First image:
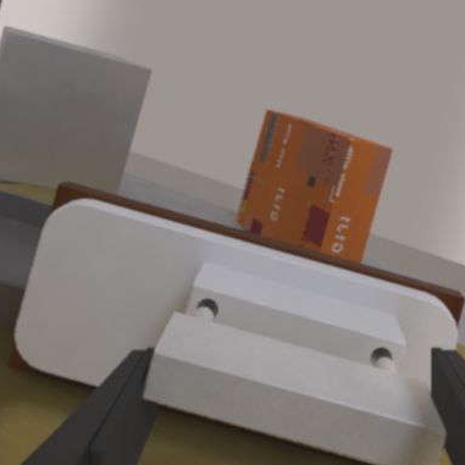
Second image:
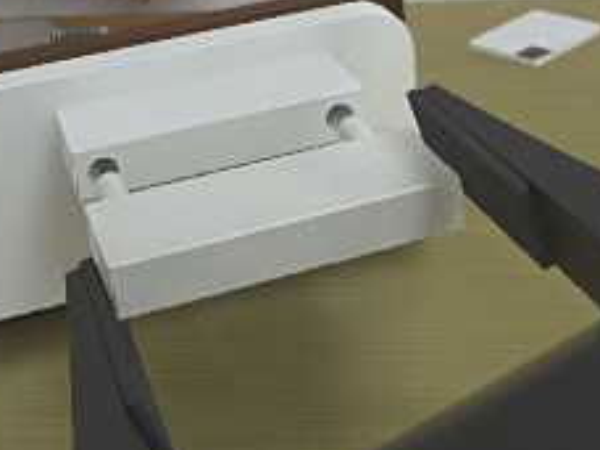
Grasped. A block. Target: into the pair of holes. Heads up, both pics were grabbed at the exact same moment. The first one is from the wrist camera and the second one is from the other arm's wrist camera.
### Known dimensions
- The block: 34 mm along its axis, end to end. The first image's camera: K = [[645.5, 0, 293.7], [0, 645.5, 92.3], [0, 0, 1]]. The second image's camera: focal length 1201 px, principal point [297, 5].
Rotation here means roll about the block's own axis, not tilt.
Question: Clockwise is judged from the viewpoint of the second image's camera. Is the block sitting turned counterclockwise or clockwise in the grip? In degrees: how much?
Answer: clockwise, 16°
